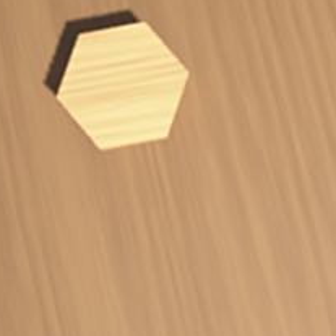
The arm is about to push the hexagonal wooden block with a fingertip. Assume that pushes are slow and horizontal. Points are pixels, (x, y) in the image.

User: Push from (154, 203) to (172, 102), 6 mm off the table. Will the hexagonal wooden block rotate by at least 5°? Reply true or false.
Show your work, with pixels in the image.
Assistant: In the image, it goes mostly up.
The center of mass is at (123, 87).
The push's line passes right of the center of mass.
Pushing up, right of the center of mass, turns it counterclockwise.
Answer: true
